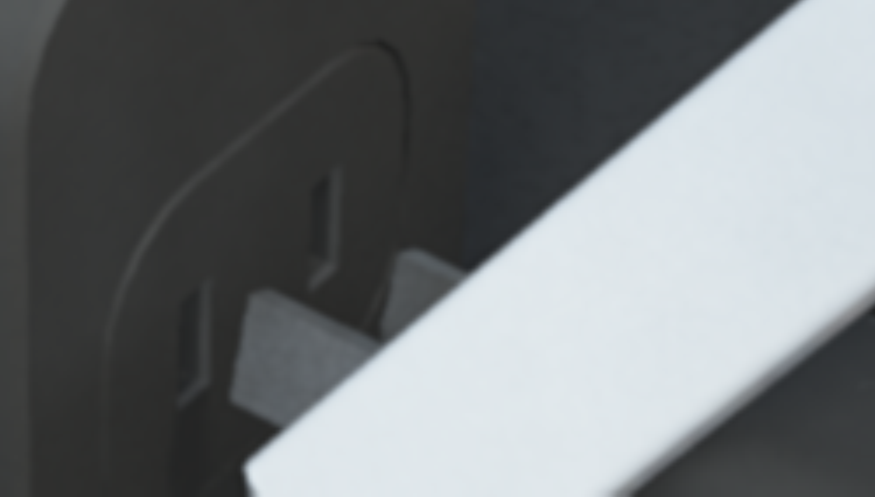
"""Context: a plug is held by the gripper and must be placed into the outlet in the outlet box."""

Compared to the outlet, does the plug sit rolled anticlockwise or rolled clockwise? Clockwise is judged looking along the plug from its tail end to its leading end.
Clockwise
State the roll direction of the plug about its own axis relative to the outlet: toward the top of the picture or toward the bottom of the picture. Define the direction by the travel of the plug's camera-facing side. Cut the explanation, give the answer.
Up
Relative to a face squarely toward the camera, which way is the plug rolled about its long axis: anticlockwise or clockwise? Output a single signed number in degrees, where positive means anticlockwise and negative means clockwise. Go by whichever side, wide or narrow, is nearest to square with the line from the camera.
27
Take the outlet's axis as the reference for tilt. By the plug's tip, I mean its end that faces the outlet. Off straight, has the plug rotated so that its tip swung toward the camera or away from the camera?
Away from the camera
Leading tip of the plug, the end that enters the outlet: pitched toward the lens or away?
Away
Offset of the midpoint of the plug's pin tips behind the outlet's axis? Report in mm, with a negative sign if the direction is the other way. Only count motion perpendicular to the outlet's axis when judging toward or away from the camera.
-3
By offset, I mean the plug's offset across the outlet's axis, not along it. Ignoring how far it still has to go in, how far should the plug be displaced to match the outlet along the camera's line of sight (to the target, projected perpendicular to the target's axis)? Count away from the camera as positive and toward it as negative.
+3 mm
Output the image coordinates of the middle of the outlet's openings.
(261, 284)
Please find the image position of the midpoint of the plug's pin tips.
(319, 320)
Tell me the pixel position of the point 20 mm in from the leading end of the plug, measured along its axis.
(598, 459)
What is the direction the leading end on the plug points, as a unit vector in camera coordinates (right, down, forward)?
[-0.78, -0.29, 0.55]
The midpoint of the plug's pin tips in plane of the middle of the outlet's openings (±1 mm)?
No
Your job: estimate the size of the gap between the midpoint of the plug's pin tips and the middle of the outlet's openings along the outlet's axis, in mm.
6 mm
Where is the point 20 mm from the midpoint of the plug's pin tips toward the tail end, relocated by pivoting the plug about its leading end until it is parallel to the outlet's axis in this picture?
(623, 462)
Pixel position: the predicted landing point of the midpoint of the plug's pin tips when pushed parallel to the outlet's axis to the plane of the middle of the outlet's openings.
(236, 281)
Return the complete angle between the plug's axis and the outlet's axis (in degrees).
8°
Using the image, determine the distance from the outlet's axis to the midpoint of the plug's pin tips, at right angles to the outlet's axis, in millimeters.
3 mm
